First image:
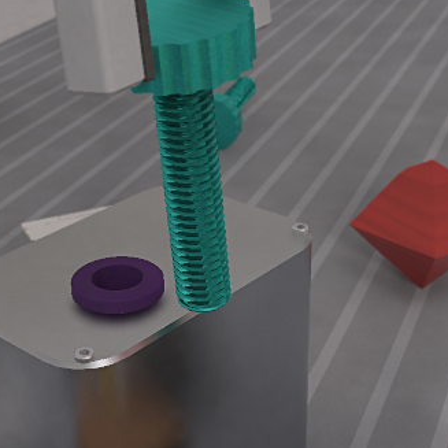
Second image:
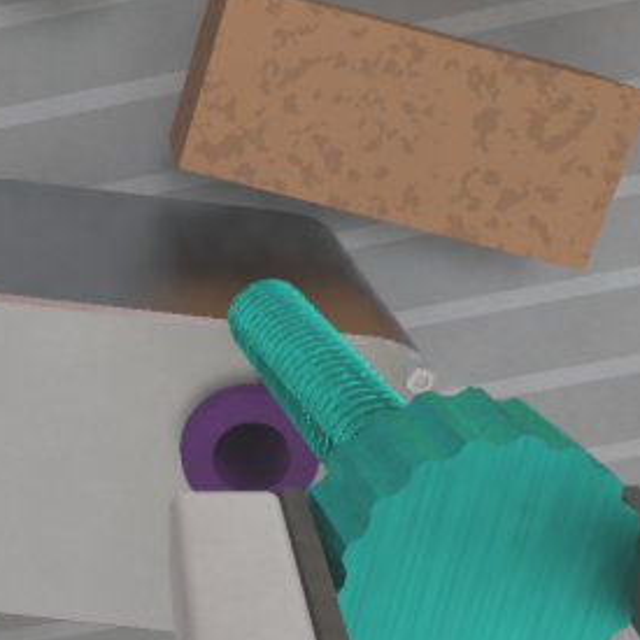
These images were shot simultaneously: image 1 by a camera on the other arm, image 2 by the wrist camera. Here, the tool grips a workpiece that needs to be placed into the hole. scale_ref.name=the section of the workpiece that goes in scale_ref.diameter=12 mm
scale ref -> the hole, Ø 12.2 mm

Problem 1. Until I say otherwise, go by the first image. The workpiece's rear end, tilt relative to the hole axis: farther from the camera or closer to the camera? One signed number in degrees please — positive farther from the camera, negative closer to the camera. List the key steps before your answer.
If it were straight, the workpiece would be seen about 60° from end-on
It's seen about 53° from end-on
Its rear end leans 60 - 53 = 7° closer to the camera, so its tip points farther from the camera
=> -7

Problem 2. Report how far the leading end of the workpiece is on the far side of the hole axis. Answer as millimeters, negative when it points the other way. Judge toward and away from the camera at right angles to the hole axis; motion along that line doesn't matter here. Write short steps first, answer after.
The first image: tip at (204, 296), hole at (117, 277)
The second image: tip at (266, 315), hole at (251, 457)
Let g be the gap along the axis, d the offset away from the first image's camera, and s the offset to the right in the first image
s ≈ 19.1 mm
In the first image it looks -5.4 mm out along the axis: 0.88 g + 0.48 d - 0.02 s = -5.4
In the second image it looks 7.8 mm across the axis (right is positive): -0.93 d - 0.36 s = 7.8
Solving: g = 2.9 mm, d = -15.8 mm
=> -15.8

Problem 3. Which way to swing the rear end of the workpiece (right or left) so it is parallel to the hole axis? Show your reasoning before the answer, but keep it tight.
Tip at (204, 296)
50 mm back along its center line: (181, 85)
If it were straight, that would be at (199, 73)
The difference has a component of 18.9 px left
At about 5.2 px/mm, that's 18.9 / 5.2 = 3.6 mm
Its rear end leans asin(3.6 / 50) = 4° that way, so its tip points right
=> right
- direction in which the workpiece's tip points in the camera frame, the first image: [0.11, 0.86, 0.49]
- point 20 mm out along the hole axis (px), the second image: (273, 534)
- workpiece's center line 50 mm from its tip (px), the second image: (418, 499)
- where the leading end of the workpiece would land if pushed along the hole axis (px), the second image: (262, 308)
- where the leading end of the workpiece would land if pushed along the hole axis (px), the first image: (204, 308)
